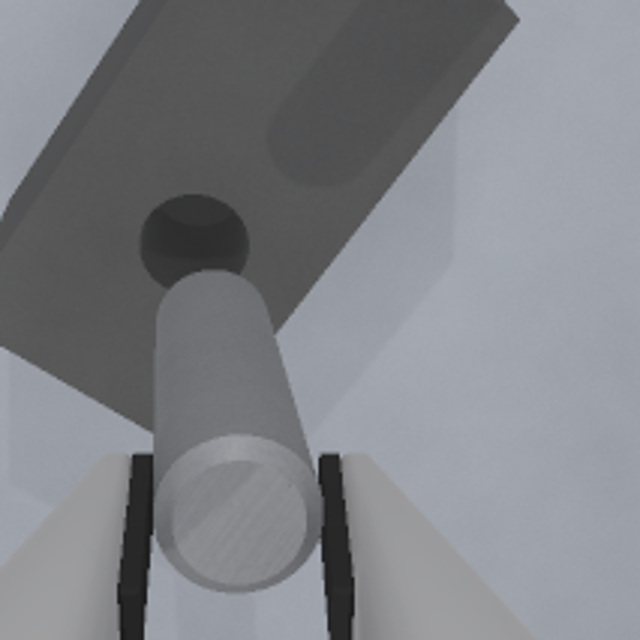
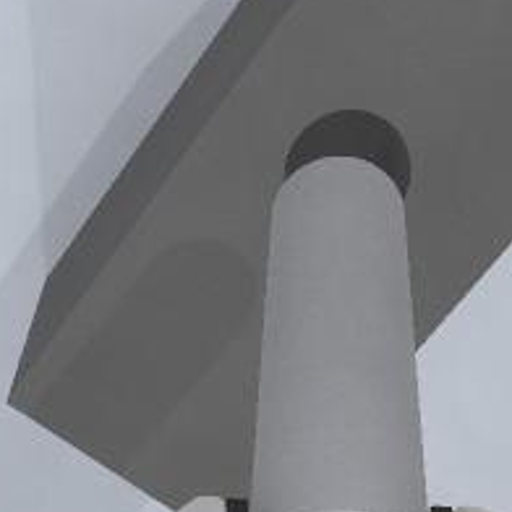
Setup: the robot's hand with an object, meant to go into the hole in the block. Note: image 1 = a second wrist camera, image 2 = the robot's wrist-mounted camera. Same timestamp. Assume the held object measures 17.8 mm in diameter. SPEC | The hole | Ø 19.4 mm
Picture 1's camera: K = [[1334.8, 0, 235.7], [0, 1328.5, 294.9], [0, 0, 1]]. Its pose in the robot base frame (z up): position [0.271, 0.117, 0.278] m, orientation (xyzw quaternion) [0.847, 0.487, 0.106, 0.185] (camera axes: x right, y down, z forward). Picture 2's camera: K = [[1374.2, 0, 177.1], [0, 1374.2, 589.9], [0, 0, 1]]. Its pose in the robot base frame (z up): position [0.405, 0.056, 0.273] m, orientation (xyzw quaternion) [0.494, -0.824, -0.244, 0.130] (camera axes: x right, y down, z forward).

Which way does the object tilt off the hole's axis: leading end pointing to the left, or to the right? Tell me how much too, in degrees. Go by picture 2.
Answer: right, 6 degrees

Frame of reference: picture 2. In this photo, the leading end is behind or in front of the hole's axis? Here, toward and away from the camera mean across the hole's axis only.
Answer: in front

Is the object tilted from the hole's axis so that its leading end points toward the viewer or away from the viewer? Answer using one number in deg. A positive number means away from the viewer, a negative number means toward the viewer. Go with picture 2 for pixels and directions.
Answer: -9

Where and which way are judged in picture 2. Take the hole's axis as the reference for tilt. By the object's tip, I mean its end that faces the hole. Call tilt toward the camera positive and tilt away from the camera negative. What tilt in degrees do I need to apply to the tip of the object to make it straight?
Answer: -9°
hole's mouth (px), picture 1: (194, 245)
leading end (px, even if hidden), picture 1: (212, 321)
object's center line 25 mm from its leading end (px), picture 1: (218, 368)
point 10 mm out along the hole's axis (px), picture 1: (192, 268)
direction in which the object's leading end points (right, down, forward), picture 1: [-0.05, -0.25, 0.97]
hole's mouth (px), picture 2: (347, 174)
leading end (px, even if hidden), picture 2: (337, 212)
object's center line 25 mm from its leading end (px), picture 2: (337, 307)
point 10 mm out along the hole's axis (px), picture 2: (352, 193)
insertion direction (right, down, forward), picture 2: [0.03, -0.53, 0.85]
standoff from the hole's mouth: 26.4 mm
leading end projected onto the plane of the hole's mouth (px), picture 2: (324, 160)
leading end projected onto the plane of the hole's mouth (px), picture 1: (214, 256)

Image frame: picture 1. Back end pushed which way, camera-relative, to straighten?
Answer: Away from the camera.

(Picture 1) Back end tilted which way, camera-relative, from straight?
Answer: Toward the camera.
